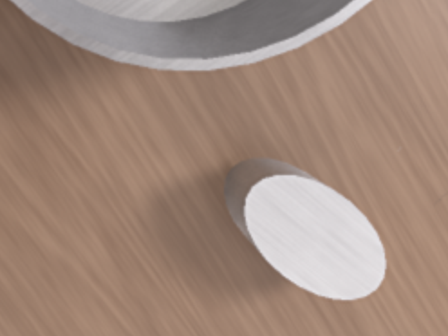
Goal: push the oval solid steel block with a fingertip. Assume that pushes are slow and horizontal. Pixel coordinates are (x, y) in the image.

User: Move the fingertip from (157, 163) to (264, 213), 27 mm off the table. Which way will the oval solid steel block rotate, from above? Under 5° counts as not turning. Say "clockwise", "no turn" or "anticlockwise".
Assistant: no turn
